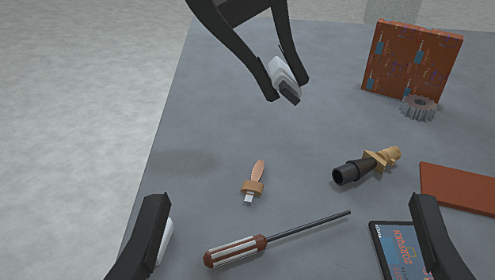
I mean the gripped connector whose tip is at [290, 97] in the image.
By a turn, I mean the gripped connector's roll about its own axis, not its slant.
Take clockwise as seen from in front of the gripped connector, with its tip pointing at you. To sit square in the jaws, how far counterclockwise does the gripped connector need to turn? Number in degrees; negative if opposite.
-19
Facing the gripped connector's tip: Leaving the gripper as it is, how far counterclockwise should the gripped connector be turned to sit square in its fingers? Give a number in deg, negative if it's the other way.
-19
